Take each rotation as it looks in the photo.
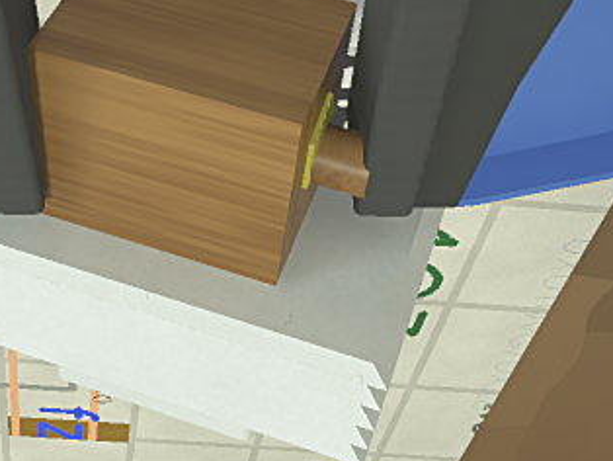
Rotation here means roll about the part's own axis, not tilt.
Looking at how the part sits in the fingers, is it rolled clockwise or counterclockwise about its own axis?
Clockwise
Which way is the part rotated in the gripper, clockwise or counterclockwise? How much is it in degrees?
20° clockwise
